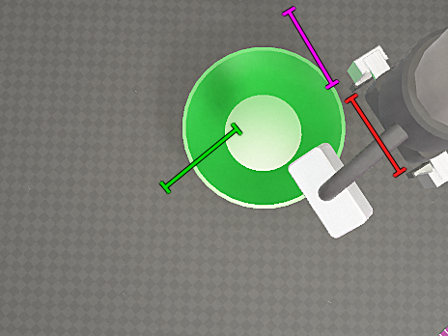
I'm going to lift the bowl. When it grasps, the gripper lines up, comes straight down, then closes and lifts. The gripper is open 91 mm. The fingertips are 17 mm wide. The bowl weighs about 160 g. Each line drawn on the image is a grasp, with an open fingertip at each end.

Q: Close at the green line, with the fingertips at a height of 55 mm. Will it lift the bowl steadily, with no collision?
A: No.
